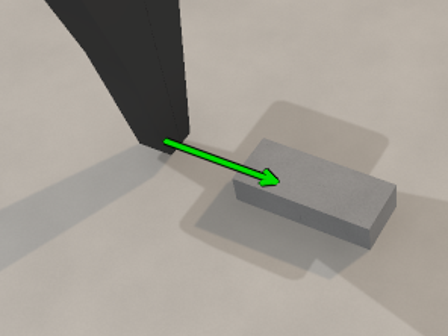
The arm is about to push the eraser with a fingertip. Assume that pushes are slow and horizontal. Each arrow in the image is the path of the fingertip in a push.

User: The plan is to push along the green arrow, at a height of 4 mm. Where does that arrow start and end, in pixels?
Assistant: From (165, 141) to (275, 181)

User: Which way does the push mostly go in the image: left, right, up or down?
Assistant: right

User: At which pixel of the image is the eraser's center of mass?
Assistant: (315, 192)

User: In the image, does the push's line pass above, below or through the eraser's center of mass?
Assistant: Through it

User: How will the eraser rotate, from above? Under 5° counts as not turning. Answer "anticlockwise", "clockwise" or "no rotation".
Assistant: no rotation
